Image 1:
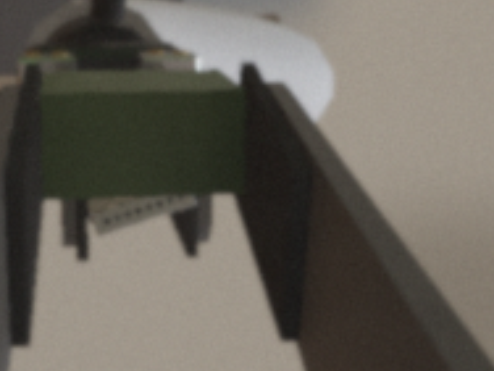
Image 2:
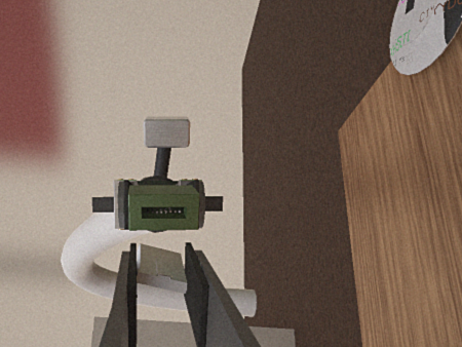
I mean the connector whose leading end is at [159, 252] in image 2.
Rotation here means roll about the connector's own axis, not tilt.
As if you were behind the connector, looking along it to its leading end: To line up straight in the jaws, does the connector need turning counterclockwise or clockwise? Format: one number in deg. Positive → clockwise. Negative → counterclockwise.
-16
